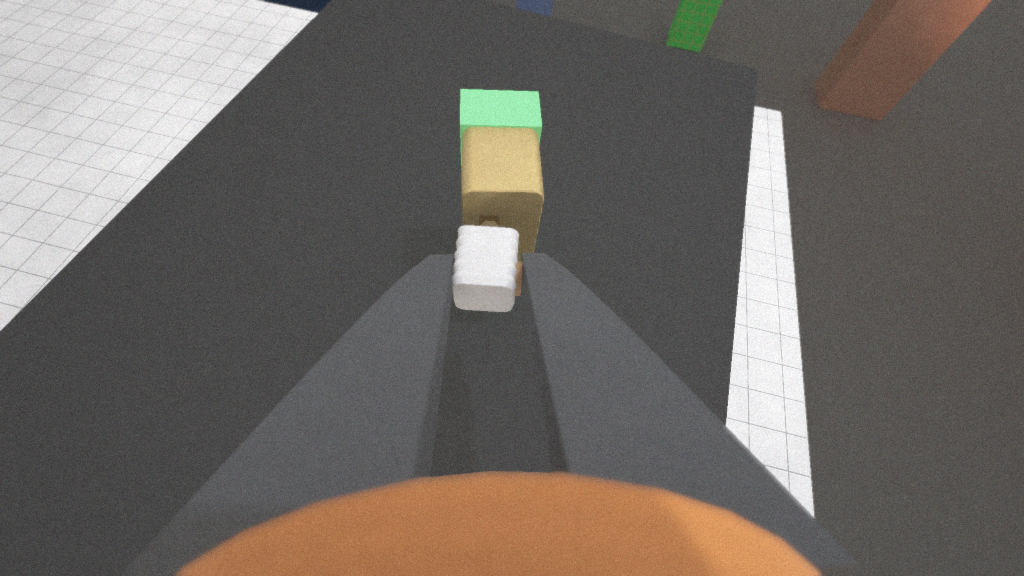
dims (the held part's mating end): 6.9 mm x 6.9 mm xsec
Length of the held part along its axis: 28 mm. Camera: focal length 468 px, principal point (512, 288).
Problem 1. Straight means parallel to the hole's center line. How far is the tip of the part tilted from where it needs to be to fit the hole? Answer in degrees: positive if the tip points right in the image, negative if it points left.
+5°
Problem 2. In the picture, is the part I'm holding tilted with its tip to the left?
No
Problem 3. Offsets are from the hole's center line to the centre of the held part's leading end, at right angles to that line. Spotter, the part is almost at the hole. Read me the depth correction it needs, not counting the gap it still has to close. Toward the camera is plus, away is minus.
-6.3 mm
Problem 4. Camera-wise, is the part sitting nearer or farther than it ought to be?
nearer
